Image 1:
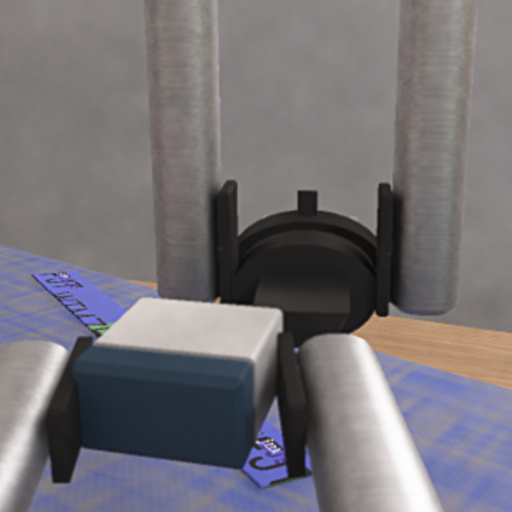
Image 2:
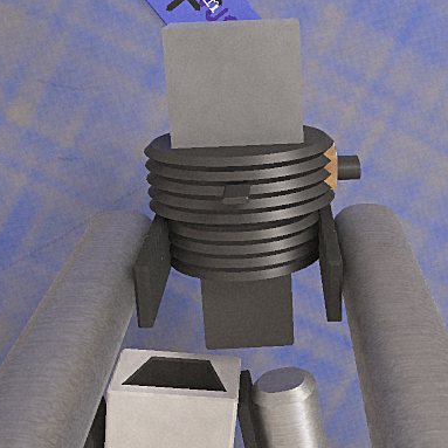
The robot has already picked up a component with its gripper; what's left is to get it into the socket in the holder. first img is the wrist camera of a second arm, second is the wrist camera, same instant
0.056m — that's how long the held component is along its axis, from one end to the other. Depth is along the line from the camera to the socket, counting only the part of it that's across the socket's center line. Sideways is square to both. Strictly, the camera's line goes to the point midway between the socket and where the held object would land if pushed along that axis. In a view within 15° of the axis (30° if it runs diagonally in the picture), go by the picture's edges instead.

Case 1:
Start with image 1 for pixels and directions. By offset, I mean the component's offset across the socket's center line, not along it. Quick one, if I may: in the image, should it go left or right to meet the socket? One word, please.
left
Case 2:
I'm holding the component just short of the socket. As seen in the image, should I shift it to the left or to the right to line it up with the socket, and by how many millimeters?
To the left, 11 mm
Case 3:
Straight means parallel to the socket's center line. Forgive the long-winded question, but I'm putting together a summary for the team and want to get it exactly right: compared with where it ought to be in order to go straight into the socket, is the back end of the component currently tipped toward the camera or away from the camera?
Away
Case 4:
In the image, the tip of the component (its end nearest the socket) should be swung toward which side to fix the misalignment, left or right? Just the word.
left
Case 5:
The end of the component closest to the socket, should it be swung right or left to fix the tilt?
It should be swung left.
